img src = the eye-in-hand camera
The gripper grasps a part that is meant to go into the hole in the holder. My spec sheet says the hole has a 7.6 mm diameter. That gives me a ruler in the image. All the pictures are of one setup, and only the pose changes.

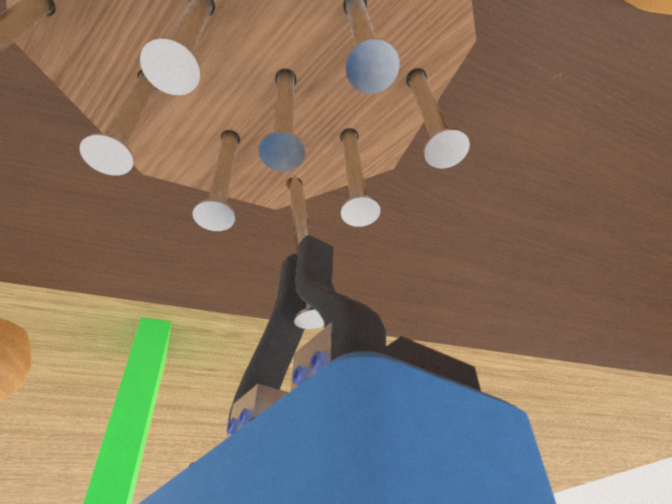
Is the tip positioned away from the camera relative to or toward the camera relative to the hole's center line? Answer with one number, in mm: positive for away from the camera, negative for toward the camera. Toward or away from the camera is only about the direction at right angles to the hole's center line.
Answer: -7
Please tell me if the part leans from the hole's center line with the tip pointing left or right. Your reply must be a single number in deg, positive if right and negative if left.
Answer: -6
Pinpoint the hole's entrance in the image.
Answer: (294, 183)
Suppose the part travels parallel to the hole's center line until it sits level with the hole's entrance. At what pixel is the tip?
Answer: (294, 171)

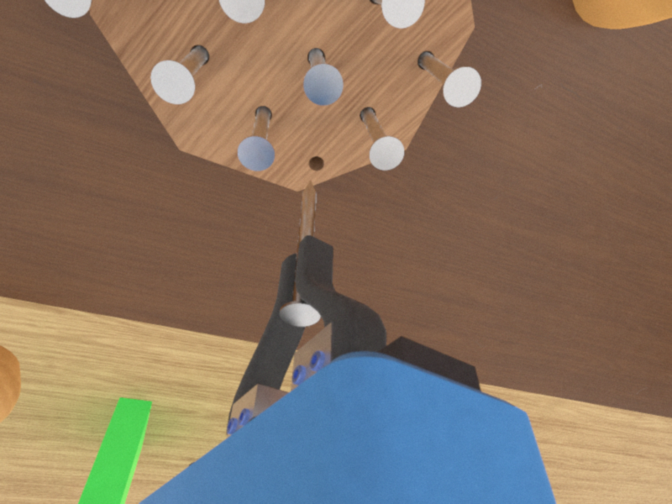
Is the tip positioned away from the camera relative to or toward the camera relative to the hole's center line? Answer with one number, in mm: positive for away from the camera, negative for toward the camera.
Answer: -2
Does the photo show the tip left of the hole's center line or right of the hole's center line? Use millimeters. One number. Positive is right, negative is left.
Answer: -3
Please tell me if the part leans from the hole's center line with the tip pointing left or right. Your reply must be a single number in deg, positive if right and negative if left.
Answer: 6
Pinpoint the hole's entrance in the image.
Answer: (316, 163)
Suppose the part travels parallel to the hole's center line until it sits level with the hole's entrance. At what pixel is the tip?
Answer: (308, 159)
